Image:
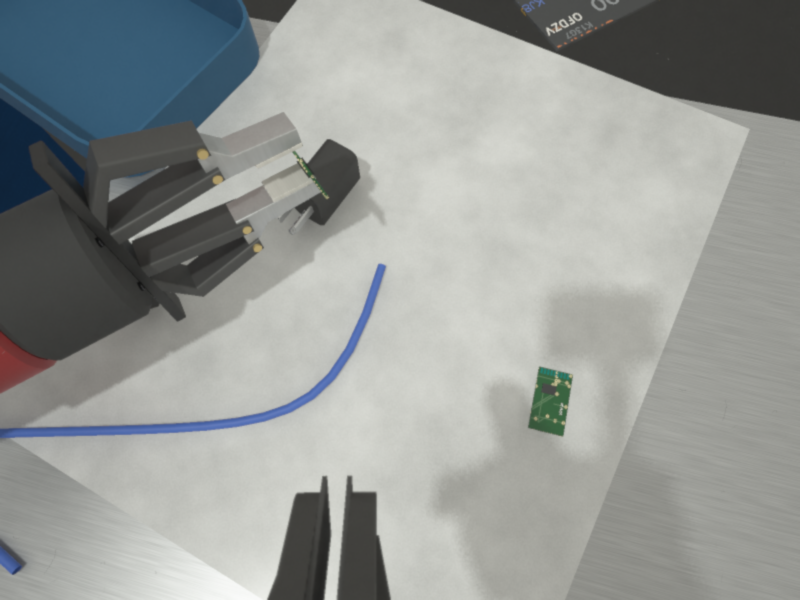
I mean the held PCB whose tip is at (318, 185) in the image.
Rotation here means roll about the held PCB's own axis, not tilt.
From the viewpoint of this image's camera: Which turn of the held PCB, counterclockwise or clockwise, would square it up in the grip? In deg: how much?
12° clockwise
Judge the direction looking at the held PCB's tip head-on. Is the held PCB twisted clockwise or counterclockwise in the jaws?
Counterclockwise
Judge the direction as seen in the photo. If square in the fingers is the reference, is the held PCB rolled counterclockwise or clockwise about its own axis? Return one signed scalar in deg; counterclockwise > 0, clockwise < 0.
12
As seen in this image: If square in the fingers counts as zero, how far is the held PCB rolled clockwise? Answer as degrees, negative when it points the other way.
-12
